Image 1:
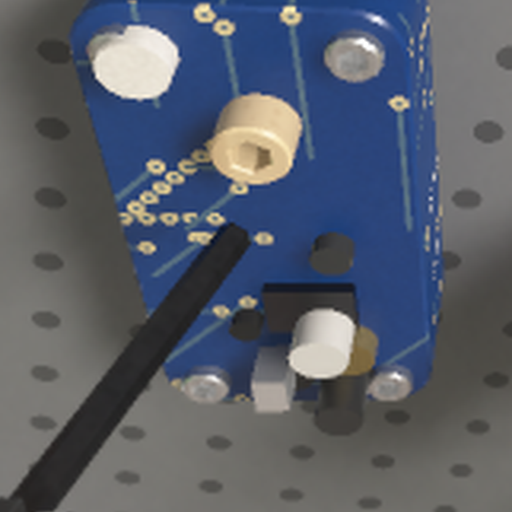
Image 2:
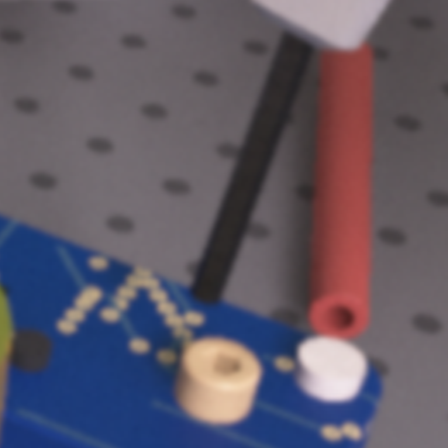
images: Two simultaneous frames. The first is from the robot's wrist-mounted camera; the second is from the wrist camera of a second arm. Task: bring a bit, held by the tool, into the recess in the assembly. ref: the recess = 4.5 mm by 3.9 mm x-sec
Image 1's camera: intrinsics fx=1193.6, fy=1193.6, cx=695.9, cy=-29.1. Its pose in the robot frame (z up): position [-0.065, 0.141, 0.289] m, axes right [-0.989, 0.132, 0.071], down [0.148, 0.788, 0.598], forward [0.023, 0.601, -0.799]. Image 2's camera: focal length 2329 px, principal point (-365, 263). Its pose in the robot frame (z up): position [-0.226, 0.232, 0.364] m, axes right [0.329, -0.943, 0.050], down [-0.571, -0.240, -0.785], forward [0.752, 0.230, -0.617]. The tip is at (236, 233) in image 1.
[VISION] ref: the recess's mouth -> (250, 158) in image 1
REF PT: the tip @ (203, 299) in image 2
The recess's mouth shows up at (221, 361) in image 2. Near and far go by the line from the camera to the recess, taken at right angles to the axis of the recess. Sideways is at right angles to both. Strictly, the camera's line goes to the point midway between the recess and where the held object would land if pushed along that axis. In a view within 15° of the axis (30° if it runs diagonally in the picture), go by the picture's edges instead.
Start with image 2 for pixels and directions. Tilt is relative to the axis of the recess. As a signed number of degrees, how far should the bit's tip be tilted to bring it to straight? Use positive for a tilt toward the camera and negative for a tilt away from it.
-17°
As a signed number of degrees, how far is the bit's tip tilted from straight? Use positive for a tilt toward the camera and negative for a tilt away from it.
+17°
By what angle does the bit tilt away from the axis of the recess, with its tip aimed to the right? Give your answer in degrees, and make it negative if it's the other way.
-5
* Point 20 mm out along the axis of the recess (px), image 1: (201, 313)
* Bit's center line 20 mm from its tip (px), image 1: (116, 392)
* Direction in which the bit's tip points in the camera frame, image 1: [0.23, -0.54, 0.81]
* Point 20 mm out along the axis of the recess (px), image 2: (260, 220)
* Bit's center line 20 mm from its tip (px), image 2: (263, 136)
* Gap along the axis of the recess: 7 mm
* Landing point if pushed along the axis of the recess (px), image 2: (191, 347)
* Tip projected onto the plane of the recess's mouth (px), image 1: (252, 183)
